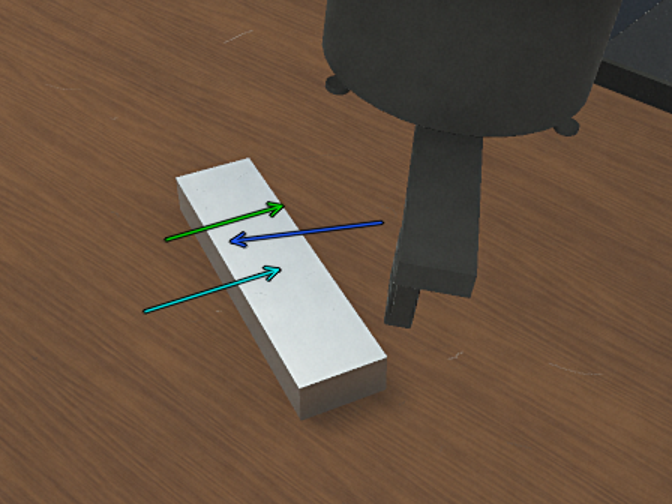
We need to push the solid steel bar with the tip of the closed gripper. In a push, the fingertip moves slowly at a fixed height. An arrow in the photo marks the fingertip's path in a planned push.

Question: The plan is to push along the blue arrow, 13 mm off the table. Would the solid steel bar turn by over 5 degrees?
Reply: Yes.
